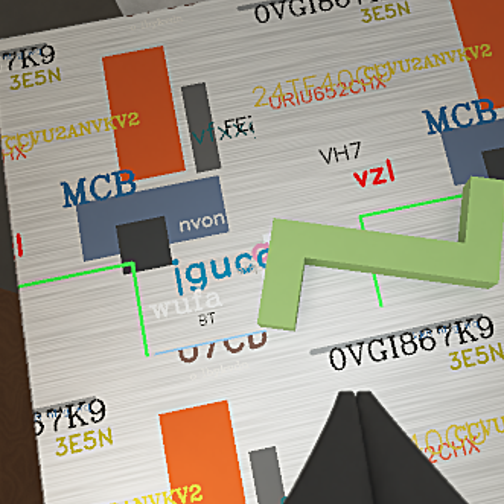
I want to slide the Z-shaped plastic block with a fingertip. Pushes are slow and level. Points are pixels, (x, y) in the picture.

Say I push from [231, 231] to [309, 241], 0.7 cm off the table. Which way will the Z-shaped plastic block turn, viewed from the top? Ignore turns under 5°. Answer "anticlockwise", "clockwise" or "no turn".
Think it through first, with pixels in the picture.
In the picture, it goes mostly right.
The center of mass is at [382, 254].
The push's line passes through the center of mass.
Pushing right, through the center of mass, slides it with almost no turn.
Answer: no turn
